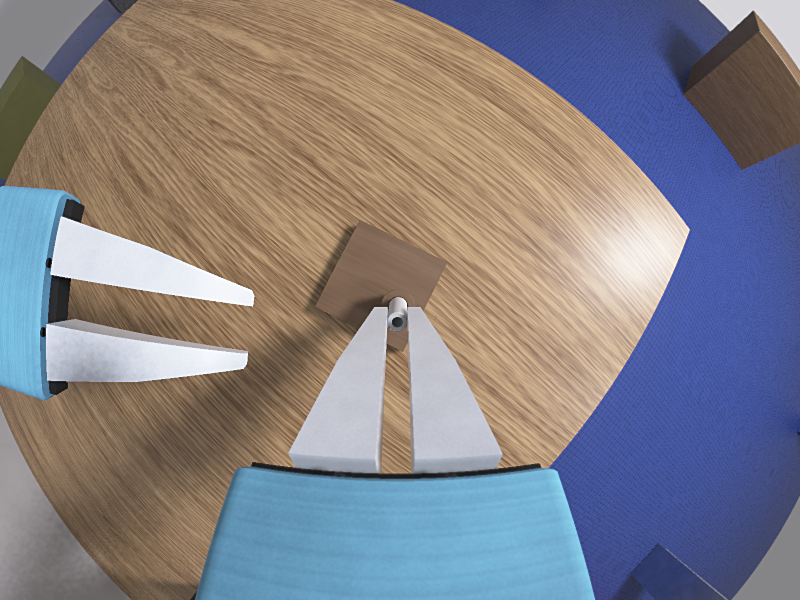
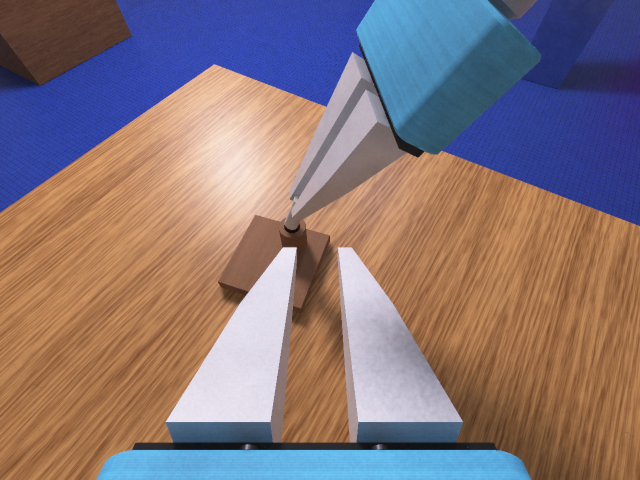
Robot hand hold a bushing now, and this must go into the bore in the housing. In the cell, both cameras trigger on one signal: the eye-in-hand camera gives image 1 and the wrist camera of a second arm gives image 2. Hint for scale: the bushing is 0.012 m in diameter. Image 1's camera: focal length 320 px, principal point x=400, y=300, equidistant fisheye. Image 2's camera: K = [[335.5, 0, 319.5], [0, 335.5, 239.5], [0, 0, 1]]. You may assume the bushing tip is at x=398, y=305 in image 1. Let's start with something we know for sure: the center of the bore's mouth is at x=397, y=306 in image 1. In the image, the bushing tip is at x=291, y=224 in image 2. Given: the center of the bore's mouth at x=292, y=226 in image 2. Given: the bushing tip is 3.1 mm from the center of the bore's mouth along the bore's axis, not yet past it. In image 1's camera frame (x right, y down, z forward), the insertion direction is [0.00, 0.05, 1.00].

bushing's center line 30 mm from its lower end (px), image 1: x=397, y=321
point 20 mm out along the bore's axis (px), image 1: x=397, y=305
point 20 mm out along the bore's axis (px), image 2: x=290, y=212
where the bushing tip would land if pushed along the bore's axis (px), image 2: x=291, y=226
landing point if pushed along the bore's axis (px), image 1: x=398, y=305

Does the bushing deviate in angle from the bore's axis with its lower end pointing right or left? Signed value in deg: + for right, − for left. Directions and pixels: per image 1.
0.4

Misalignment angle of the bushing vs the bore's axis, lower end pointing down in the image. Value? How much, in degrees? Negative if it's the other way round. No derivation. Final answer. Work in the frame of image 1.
-19.6

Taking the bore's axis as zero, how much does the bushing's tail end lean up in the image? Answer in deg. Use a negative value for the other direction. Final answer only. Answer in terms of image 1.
-19.6
